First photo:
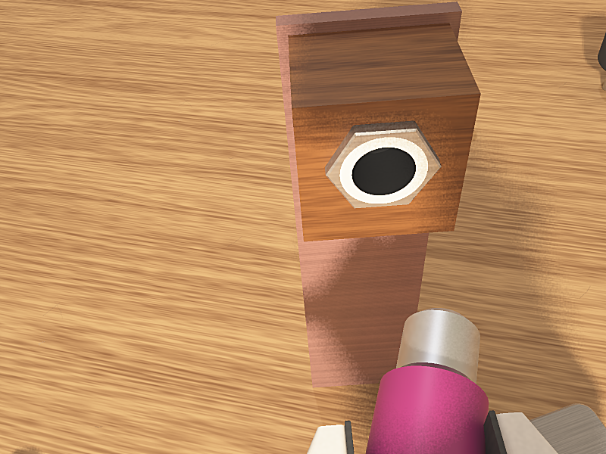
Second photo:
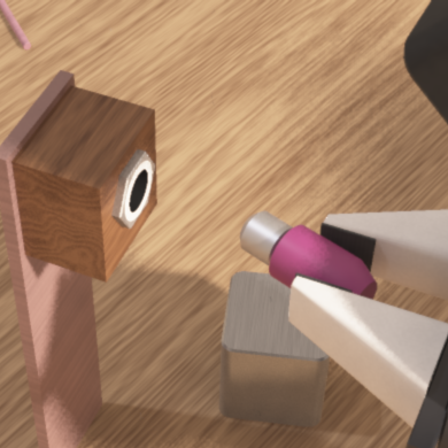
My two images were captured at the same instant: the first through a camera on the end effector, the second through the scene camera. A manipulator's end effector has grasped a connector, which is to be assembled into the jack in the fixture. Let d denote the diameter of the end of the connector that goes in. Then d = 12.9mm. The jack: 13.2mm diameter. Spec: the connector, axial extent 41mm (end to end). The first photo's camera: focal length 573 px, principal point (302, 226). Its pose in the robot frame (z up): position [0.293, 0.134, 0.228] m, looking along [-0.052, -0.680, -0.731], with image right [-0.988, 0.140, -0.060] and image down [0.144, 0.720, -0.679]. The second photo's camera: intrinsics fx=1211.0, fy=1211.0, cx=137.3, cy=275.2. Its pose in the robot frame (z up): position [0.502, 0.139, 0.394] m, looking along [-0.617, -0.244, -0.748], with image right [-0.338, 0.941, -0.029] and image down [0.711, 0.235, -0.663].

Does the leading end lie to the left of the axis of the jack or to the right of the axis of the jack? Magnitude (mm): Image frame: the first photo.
4.4 mm right
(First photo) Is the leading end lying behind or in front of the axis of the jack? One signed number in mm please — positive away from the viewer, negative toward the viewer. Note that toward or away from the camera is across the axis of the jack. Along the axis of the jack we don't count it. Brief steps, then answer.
The first photo: leading end at (442, 323), jack at (383, 172)
The second photo: leading end at (249, 227), jack at (138, 190)
Let g be the gap along the axis, d the offset away from the first photo's camera, and s the offset to the right in the first photo
s ≈ 4.4 mm
In the first photo it looks 28.2 mm out along the axis: 0.68 g + 0.73 d - 0.02 s = 28.2
In the second photo it looks 33.7 mm out along the axis: 0.95 g + 0.28 d + 0.16 s = 33.7
Solving: g = 32.1 mm, d = 8.8 mm
Answer: 8.8
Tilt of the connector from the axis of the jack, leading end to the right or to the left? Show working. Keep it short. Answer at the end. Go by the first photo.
Leading end at (442, 323)
20 mm back along its center line: (428, 430)
If it were straight, that would be at (470, 434)
The difference has a component of 40.2 px to the left
At about 6.66 px/mm, that's 40.2 / 6.66 = 6.0 mm
Its tail end leans asin(6.0 / 20) = 17° that way, so its leading end points to the right
Answer: right
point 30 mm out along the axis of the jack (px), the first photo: (408, 290)
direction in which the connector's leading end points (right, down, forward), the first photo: [0.27, -0.71, 0.65]
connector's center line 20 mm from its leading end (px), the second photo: (304, 261)
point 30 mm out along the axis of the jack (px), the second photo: (235, 221)
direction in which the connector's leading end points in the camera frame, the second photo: [-0.72, -0.50, 0.48]
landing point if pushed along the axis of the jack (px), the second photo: (148, 195)
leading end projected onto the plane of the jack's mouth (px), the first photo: (411, 196)
